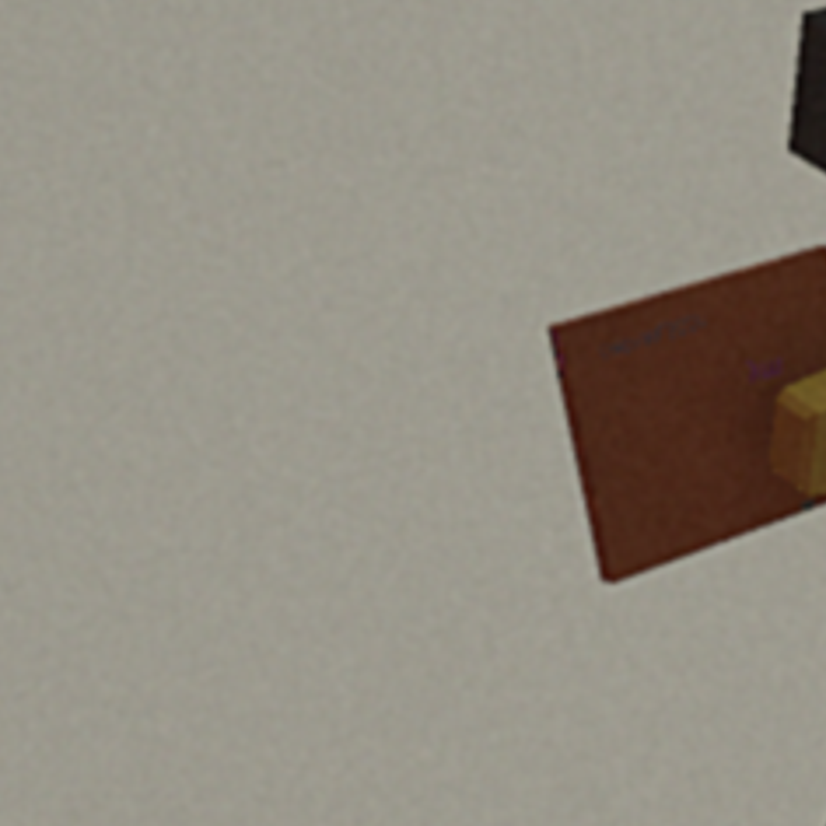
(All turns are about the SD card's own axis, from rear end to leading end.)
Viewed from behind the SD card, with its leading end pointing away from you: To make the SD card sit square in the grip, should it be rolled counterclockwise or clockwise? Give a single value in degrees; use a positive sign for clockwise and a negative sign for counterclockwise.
-26

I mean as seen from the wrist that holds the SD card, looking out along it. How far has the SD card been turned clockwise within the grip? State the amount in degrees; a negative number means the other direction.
26
